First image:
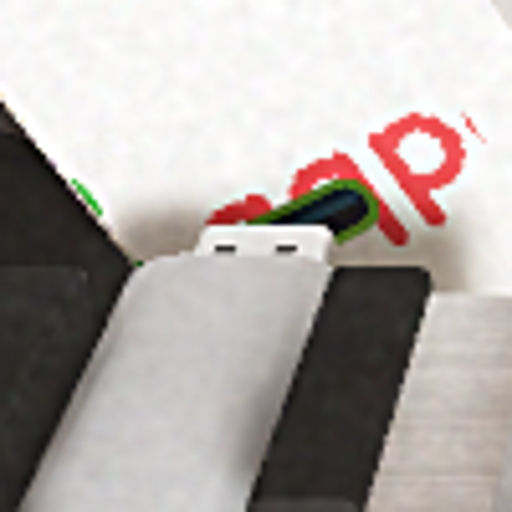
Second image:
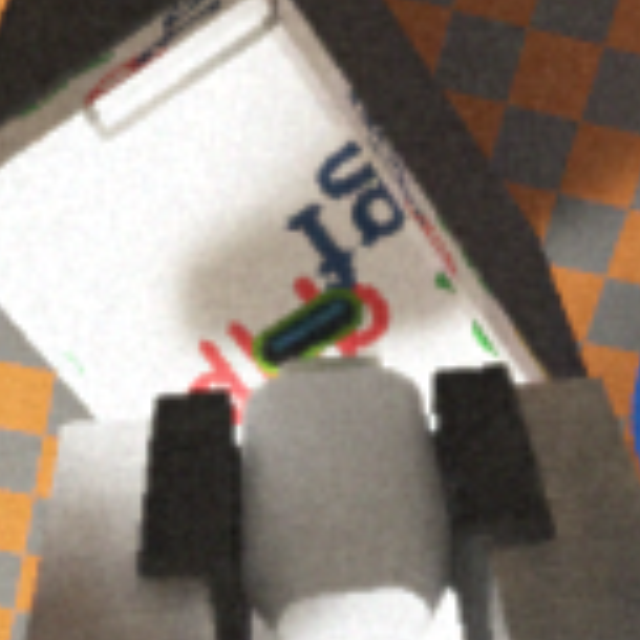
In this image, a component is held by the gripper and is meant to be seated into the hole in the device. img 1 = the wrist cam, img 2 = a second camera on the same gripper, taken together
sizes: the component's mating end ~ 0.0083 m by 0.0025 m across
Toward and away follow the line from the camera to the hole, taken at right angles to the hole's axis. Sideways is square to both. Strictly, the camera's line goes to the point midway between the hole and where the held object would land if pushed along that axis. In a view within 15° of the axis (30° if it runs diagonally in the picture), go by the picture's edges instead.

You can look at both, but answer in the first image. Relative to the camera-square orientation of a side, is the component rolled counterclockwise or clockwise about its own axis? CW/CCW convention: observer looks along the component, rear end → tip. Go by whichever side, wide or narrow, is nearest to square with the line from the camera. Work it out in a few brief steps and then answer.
Across its tip, its midline runs from (202, 239) to (334, 239)
Square to the camera, that would run from (205, 216) to (331, 261)
So it's rolled about 24° counterclockwise
Answer: Counterclockwise
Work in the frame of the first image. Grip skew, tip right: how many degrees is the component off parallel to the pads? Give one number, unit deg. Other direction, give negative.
0
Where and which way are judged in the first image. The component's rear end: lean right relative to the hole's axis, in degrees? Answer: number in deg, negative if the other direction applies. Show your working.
Tip at (268, 239)
20 mm back along its center line: (188, 436)
If it were straight, that would be at (188, 436)
The difference has a component of 0.0 px left
At about 18.36 px/mm, that's 0.0 / 18.36 = 0.0 mm
Its rear end leans asin(0.0 / 20) = 0° that way
Answer: 0
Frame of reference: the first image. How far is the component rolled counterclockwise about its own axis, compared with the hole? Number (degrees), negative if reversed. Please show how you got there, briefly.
Across its tip, its midline runs from (202, 239) to (334, 239)
Matched to the hole, that would run from (214, 266) to (323, 211)
So it's rolled about 29° clockwise
Answer: -29
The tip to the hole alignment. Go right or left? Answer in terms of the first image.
Right
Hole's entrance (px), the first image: (307, 226)
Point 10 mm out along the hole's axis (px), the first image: (273, 316)
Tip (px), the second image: (330, 369)
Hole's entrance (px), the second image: (307, 331)
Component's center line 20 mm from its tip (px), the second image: (342, 501)
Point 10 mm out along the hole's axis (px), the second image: (312, 390)
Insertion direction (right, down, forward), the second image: [-0.07, -0.54, 0.84]
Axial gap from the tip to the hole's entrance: 3.9 mm
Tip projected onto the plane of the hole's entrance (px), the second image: (328, 347)
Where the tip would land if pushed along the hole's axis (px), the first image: (282, 205)
